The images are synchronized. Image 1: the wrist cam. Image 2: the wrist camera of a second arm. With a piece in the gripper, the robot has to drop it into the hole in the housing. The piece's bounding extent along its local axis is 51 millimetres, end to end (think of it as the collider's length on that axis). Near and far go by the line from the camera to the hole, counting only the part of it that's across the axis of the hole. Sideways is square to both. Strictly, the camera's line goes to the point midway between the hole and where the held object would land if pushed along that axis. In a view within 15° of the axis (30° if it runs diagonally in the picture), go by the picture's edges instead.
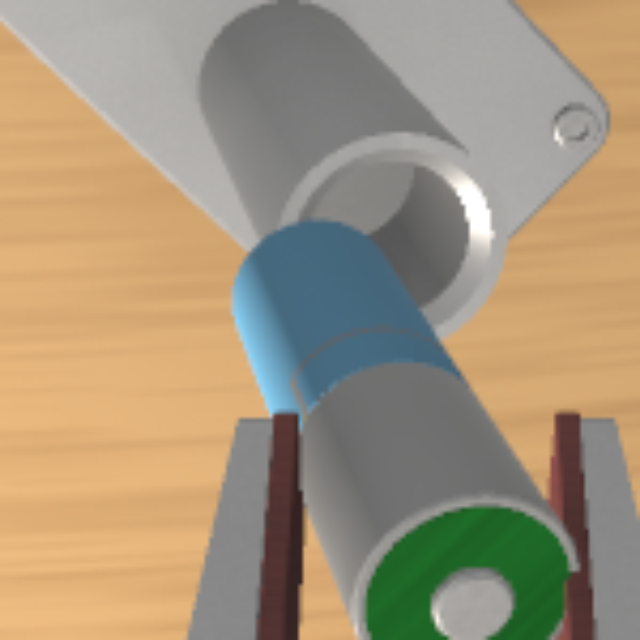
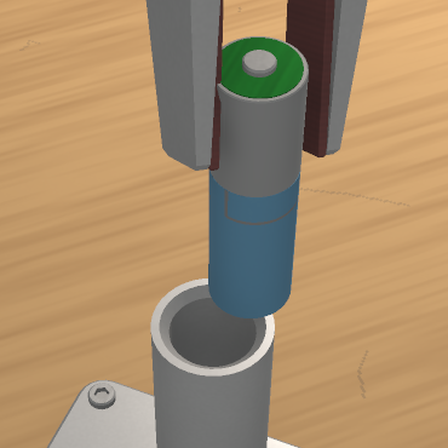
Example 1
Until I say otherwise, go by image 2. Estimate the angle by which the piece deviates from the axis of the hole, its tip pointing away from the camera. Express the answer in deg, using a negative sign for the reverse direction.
0.0
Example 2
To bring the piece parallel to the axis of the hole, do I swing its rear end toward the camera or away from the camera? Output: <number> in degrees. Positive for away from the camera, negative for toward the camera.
0.0
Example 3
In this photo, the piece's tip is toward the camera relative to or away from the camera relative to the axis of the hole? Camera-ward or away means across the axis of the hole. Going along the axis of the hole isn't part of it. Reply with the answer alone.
away
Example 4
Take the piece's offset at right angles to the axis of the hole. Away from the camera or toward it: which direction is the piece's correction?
Toward the camera.
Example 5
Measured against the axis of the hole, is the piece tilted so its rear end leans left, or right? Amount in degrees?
0.0°
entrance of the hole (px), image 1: (393, 247)
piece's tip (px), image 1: (312, 295)
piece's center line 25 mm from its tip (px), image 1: (376, 420)
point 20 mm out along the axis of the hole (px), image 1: (452, 333)
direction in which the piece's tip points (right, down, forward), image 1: [-0.25, -0.18, 0.95]
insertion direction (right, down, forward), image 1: [-0.25, -0.18, 0.95]
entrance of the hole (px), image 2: (212, 325)
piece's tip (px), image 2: (249, 287)
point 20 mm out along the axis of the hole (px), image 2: (213, 249)
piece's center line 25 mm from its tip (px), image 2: (254, 187)
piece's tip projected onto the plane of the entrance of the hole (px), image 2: (249, 300)
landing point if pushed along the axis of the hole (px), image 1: (304, 280)
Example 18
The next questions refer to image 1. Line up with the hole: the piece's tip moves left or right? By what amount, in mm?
right, 8 mm
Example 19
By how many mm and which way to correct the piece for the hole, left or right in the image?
8 mm right
